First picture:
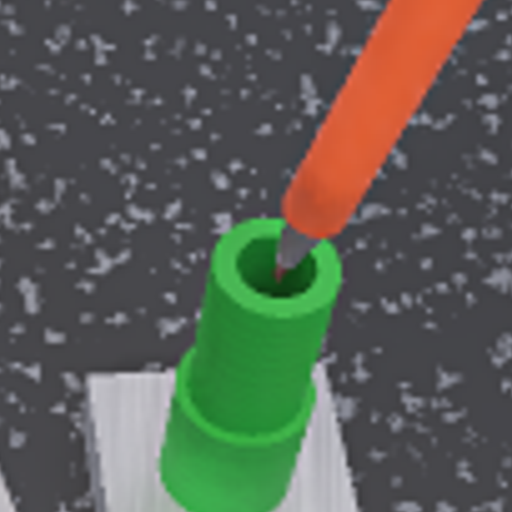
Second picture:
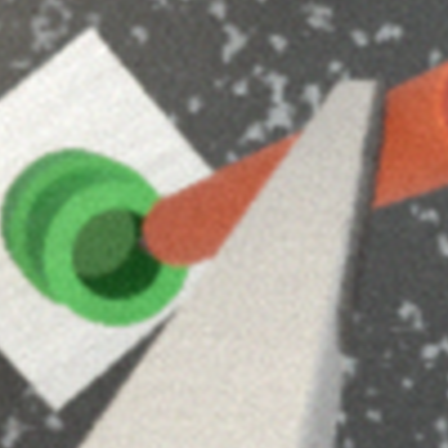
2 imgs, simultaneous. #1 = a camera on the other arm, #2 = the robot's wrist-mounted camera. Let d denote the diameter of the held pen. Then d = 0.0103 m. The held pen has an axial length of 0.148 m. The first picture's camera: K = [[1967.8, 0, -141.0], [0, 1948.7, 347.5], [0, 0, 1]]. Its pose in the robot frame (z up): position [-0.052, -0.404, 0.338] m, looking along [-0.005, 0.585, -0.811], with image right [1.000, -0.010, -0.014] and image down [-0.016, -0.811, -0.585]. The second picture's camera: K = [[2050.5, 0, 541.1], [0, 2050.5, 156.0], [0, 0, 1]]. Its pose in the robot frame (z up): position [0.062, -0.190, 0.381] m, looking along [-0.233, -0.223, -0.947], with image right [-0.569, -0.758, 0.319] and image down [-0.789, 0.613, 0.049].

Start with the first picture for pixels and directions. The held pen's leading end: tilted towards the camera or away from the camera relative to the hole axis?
Away
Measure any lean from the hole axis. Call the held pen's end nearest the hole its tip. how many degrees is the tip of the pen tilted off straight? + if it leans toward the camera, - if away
-8°
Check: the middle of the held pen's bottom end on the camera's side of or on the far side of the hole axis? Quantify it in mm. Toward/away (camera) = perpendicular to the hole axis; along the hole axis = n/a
3.6 mm to the camera's side
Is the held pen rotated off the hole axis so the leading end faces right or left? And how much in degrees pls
8 degrees left
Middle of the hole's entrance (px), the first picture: [276, 266]
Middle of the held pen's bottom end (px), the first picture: [276, 277]
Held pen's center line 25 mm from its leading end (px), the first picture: [318, 203]
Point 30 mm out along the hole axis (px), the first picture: [307, 147]
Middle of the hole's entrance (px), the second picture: [118, 254]
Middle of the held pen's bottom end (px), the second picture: [142, 244]
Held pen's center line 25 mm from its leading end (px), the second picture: [185, 228]
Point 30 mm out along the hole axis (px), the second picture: [146, 275]
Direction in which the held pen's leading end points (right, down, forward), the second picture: [-0.40, 0.13, 0.91]
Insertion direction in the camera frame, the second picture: [-0.32, -0.05, 0.95]
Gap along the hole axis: 1.6 mm
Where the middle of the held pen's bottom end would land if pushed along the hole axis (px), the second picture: [141, 243]
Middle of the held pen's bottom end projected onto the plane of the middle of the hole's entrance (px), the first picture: [274, 283]
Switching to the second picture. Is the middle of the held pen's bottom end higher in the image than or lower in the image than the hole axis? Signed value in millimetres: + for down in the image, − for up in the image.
-1.5
